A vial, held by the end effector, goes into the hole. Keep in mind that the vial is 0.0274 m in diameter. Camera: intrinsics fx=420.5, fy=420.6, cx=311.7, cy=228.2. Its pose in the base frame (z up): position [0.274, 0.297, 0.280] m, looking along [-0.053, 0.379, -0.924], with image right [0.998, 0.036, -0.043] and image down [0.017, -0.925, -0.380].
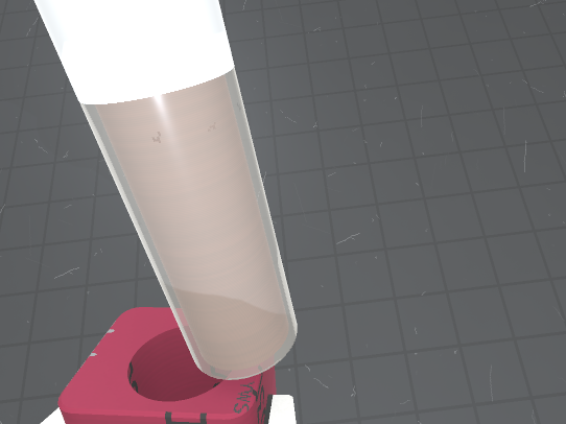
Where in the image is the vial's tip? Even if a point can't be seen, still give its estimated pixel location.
(246, 338)
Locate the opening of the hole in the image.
(184, 358)
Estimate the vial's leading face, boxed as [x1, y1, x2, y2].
[199, 306, 292, 377]
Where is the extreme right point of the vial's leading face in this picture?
(291, 323)
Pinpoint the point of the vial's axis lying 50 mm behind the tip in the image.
(185, 159)
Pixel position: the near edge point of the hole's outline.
(186, 399)
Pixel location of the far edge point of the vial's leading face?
(238, 309)
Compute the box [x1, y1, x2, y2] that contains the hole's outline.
[127, 325, 237, 401]
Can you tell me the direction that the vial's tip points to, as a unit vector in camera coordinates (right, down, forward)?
[0.16, 0.84, 0.51]
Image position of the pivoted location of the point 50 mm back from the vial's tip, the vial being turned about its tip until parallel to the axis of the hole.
(227, 149)
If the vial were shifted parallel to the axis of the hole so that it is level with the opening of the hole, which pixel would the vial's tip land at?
(247, 356)
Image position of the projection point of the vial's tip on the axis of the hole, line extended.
(181, 340)
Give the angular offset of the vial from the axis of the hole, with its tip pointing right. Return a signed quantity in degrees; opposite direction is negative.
10
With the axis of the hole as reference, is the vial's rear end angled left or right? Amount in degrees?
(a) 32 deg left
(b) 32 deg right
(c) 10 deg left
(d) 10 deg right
c
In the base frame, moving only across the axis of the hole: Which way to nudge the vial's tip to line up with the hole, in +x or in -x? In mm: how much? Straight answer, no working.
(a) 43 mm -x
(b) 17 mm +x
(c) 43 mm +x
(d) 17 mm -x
d
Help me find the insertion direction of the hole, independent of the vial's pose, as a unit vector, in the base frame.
[0.00, -0.67, -0.75]
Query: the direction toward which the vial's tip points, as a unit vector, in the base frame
[0.15, -0.58, -0.80]
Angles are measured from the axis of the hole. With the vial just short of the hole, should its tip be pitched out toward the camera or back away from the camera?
Out toward the camera
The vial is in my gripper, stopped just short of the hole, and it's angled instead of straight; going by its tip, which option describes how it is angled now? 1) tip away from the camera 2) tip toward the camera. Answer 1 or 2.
1
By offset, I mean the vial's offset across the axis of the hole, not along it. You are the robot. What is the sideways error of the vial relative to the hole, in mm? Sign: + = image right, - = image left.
+16 mm
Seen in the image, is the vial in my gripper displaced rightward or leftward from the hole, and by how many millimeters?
Rightward, 16 mm
